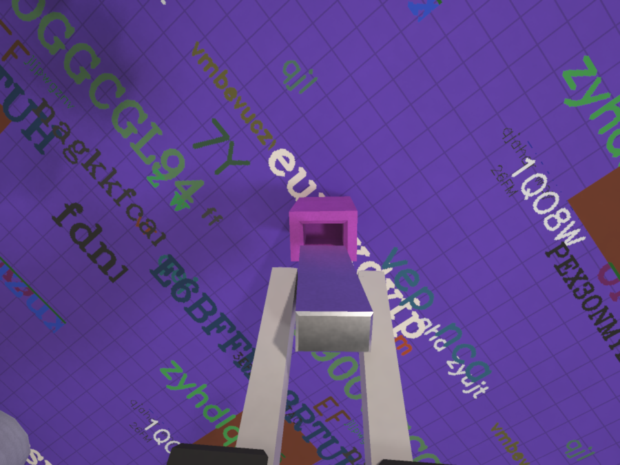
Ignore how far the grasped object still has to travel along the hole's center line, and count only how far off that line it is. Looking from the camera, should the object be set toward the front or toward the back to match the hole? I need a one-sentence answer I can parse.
It should be set toward the front.

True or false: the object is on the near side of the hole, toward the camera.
False

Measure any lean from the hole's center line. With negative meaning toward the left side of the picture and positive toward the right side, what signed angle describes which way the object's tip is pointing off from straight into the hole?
-4.2°
